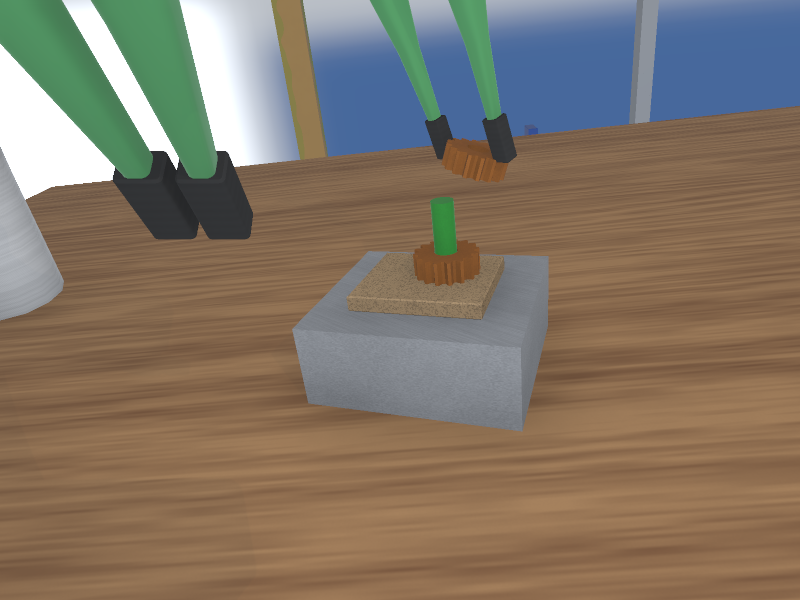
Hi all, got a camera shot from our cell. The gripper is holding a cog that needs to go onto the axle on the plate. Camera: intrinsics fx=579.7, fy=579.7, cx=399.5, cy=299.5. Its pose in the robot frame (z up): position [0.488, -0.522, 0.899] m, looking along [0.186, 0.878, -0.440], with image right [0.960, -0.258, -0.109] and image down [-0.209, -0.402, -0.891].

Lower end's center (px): (472, 170)
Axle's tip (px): (441, 200)
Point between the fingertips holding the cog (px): (475, 157)
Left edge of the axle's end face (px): (430, 201)
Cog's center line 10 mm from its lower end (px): (477, 151)
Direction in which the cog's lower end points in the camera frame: [-0.20, 0.85, 0.50]
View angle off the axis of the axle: 73°
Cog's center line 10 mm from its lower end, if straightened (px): (471, 150)
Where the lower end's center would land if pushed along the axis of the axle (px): (473, 181)
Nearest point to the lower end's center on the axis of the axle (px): (440, 189)

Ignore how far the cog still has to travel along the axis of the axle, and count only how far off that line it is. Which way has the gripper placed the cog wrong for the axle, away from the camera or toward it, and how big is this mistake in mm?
Away from the camera, 29 mm.

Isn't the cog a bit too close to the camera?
No

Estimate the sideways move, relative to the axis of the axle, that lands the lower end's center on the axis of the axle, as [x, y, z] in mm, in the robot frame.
[-24.3, -21.9, 0.0]

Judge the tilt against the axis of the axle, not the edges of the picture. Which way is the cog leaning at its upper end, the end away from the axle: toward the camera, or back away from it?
Toward the camera

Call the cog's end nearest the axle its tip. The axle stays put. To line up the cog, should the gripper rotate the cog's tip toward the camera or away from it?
Rotate the tip 3° toward the camera.

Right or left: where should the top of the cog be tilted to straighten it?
left

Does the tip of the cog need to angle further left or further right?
Further right

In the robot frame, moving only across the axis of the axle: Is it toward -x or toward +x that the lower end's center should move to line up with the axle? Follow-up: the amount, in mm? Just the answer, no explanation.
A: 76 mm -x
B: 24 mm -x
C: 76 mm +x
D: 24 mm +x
B
